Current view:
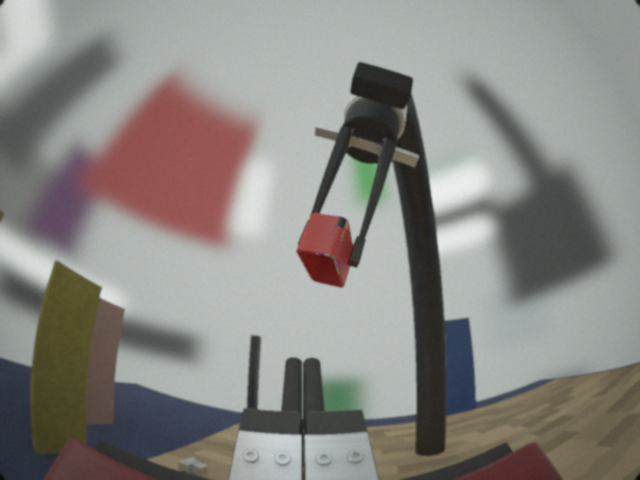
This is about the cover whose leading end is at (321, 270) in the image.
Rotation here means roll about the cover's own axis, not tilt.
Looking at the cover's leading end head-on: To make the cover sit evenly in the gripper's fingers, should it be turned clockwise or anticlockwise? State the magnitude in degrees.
17.3° clockwise
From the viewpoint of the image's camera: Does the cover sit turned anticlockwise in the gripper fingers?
Yes
